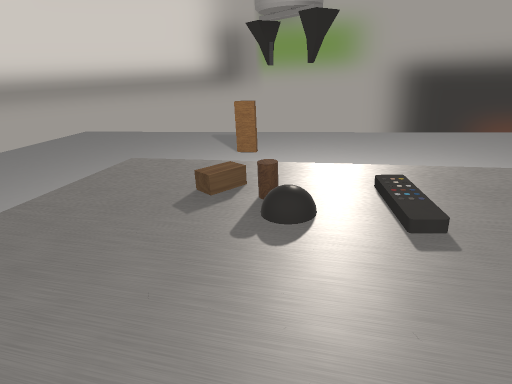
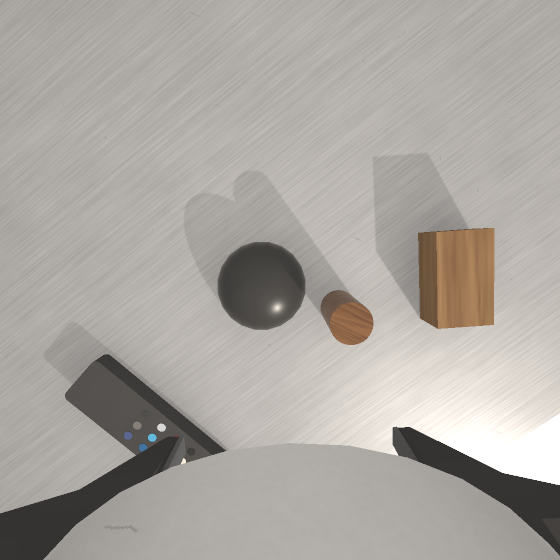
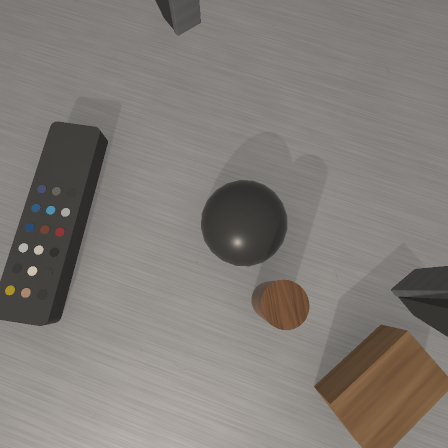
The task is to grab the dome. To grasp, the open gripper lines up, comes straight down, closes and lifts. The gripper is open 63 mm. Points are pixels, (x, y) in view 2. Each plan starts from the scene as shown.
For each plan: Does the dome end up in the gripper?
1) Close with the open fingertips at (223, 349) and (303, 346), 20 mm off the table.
No.
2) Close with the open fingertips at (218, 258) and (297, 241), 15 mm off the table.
No.
